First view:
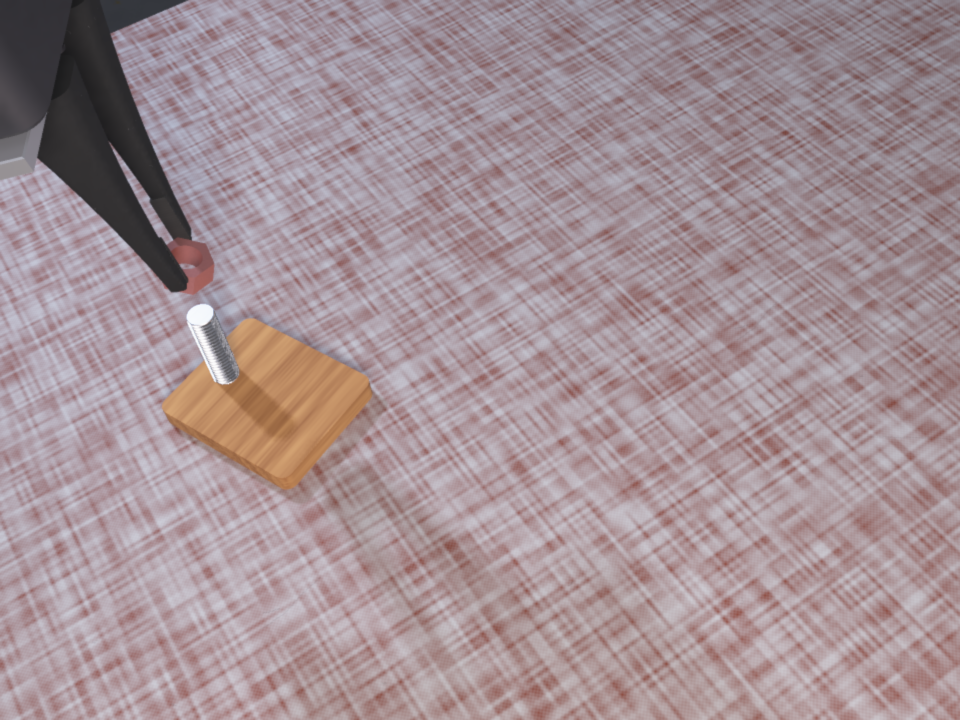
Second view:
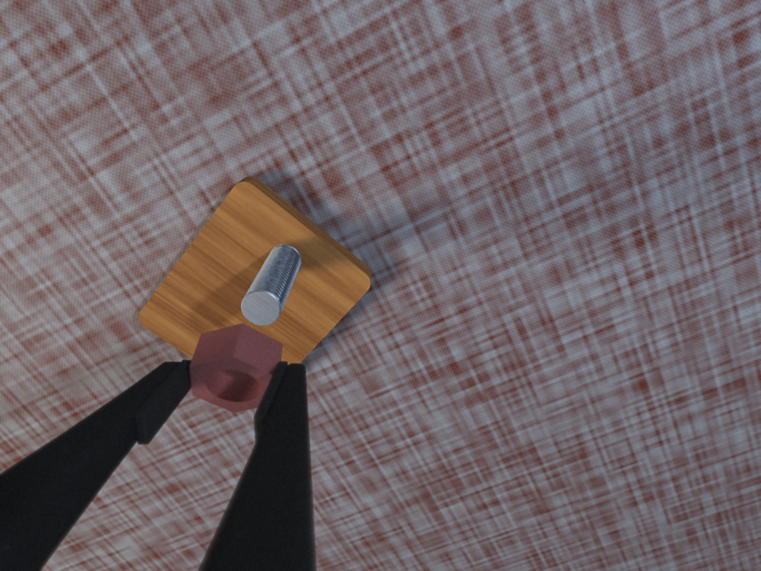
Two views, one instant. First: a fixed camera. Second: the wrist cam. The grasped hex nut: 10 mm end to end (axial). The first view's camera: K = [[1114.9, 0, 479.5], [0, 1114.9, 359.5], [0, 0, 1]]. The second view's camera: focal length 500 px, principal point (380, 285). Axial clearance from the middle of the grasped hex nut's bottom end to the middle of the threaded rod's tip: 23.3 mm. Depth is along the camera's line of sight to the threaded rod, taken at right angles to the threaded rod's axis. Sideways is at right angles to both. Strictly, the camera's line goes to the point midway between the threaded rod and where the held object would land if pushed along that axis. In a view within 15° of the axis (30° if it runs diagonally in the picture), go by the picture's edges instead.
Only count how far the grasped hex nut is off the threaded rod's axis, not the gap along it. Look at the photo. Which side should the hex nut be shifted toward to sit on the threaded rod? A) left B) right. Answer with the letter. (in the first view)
A
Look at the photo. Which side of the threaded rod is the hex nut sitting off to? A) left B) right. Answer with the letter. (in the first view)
B
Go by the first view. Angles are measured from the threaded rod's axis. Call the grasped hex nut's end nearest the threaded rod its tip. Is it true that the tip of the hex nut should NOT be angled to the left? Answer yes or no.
yes
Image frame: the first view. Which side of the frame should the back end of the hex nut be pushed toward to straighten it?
Left
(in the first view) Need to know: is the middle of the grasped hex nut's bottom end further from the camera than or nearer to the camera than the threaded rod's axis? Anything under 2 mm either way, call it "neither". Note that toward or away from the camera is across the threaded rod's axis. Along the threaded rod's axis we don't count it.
neither
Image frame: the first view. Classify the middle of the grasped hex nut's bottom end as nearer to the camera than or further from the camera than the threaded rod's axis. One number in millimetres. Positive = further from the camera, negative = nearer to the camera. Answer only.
+0.3
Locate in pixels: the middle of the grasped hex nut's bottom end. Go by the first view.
(184, 275)
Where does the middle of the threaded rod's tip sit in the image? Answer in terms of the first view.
(200, 314)
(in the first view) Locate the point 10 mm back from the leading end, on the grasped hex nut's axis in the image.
(185, 257)
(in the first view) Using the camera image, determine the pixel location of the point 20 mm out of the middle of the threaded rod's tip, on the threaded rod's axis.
(185, 282)
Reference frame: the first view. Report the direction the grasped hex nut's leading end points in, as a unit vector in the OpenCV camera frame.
[-0.24, 0.62, 0.74]
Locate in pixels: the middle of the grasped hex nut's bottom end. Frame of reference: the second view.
(242, 352)
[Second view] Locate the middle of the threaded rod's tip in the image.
(260, 308)
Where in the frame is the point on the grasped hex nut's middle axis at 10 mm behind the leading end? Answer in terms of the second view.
(233, 385)
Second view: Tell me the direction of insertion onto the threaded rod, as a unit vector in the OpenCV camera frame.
[0.00, -0.40, 0.92]
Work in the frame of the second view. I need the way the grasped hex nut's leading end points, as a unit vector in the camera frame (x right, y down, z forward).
[0.00, -0.68, 0.74]
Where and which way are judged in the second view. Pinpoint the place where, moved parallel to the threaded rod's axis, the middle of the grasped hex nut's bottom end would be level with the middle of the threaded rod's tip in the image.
(262, 310)
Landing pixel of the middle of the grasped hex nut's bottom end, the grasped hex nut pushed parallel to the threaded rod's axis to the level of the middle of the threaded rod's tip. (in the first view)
(201, 313)
